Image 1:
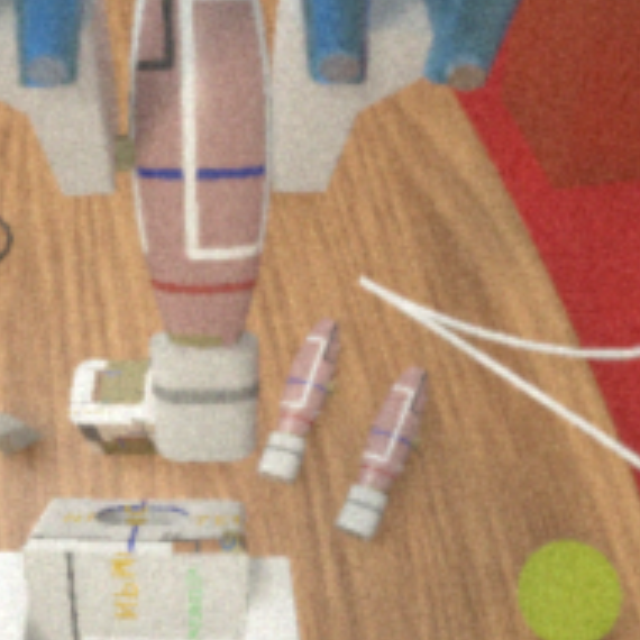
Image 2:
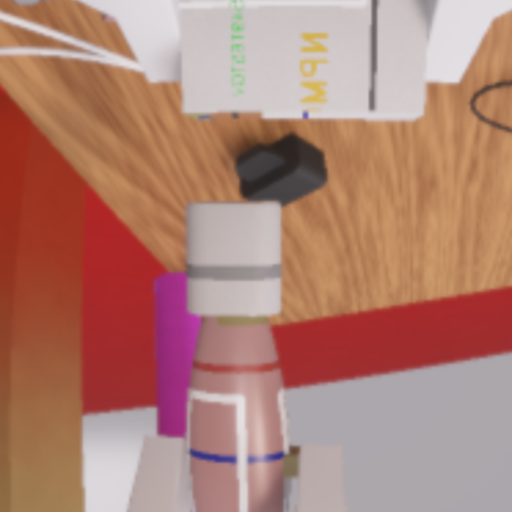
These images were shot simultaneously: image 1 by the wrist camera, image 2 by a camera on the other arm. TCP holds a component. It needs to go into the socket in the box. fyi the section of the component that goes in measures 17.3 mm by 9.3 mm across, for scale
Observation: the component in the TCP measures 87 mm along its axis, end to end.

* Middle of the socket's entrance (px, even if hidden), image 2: x=303, y=107
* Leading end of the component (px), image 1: x=206, y=447
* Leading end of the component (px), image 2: x=233, y=202
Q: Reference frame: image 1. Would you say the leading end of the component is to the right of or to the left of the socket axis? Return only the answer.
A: Right
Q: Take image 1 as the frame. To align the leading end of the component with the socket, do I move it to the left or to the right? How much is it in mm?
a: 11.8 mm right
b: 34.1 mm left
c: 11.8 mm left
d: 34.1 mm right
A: c
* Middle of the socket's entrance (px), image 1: x=141, y=515
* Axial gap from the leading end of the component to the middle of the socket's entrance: 15.9 mm
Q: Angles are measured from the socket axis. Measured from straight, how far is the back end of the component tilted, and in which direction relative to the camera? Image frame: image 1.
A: 15°, toward the camera
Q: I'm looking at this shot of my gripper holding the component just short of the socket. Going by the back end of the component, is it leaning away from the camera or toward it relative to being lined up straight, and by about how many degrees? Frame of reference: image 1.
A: Toward the camera, 15°
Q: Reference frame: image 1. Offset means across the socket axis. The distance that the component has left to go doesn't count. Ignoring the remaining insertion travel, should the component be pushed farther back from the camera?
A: Yes.
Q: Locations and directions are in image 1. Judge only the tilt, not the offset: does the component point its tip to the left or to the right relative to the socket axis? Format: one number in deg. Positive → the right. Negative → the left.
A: 1
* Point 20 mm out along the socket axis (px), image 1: x=138, y=411
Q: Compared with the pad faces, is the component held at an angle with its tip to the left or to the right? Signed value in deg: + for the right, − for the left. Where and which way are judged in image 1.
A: 1
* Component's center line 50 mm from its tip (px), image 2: x=238, y=459
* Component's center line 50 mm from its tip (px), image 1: x=201, y=150
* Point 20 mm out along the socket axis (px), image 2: x=303, y=210
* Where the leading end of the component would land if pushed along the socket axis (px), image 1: x=207, y=532
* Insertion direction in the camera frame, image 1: [0.01, 0.96, 0.28]
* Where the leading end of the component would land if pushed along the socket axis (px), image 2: x=230, y=114
